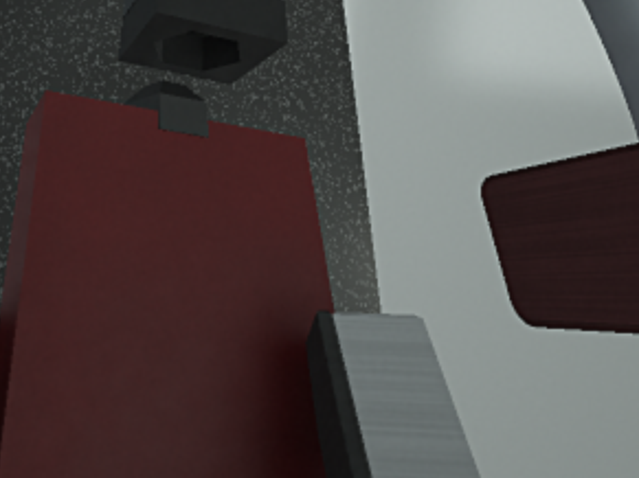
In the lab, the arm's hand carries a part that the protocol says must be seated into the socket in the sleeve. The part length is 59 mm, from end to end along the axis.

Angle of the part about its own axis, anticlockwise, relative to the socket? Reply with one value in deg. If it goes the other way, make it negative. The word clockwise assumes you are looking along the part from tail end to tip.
-2
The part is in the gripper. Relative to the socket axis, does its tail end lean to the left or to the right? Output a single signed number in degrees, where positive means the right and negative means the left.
+4
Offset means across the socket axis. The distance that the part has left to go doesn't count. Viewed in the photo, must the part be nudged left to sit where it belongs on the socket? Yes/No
No
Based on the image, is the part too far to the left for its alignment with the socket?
Yes
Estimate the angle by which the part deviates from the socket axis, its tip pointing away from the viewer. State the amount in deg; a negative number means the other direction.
+4
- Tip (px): [165, 90]
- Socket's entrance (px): [197, 52]
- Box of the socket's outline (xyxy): [154, 32, 239, 70]
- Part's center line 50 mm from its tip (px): [171, 462]
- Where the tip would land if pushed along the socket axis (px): [167, 52]
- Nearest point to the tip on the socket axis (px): [196, 91]
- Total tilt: 6 deg
